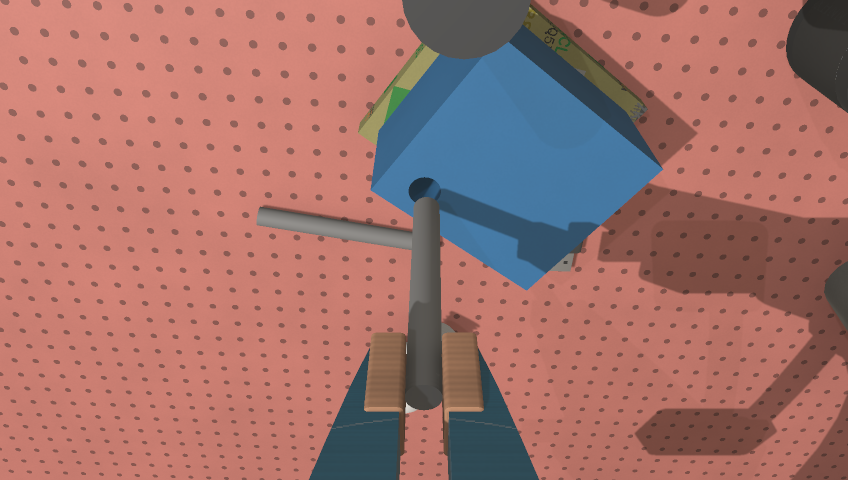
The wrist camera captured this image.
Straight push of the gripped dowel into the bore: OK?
Yes. It's lined up and straight, so guide it straight in.
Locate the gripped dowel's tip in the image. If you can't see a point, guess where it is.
[426, 208]
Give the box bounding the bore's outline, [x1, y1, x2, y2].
[408, 177, 440, 205]
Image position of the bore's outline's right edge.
[440, 191]
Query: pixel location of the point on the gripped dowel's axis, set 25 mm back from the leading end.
[425, 252]
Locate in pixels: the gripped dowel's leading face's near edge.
[426, 197]
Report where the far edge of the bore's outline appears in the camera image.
[424, 205]
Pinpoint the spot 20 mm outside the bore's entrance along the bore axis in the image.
[424, 223]
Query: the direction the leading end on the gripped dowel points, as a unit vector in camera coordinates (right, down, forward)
[0.01, -0.58, 0.82]
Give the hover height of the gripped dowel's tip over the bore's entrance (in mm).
9.7
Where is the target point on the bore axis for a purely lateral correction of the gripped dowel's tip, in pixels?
[424, 206]
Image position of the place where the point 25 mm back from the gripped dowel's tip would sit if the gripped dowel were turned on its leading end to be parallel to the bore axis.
[426, 251]
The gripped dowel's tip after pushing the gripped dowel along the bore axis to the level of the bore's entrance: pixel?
[426, 193]
